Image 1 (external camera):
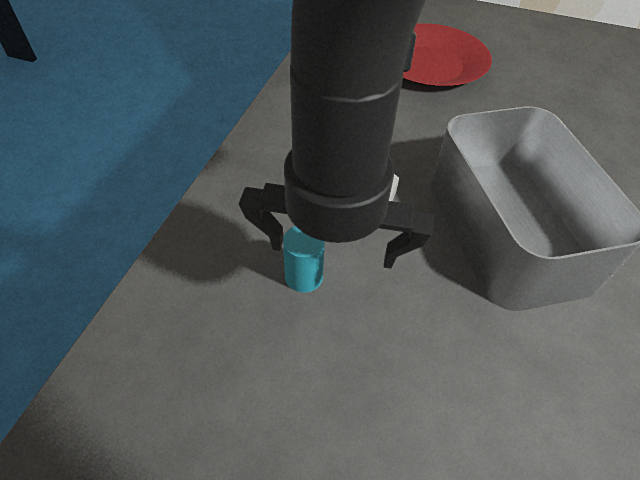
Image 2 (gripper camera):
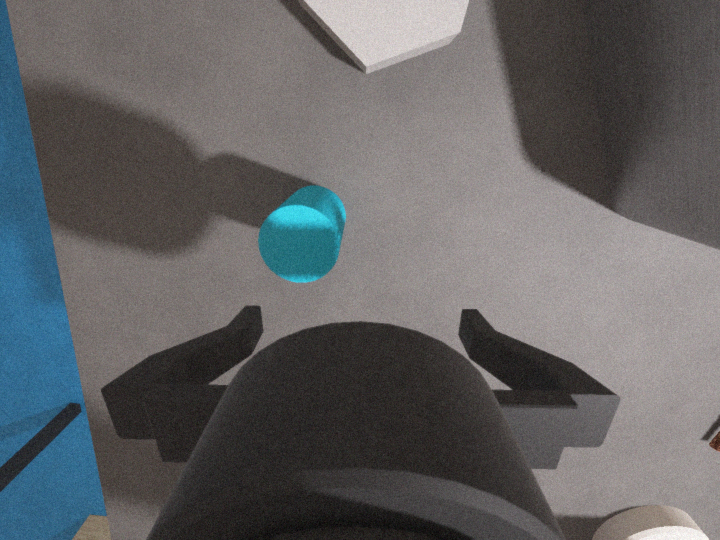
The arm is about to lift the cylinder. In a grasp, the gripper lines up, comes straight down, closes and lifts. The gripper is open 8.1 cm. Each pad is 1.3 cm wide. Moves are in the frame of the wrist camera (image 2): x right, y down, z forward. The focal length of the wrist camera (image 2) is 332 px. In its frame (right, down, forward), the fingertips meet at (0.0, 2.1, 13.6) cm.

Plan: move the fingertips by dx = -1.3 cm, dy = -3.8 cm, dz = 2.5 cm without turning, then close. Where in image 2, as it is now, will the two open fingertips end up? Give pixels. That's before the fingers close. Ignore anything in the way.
(249, 233) and (416, 236)

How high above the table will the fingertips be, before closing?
4.0 cm

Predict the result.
It's held firmly, and lifts cleanly.
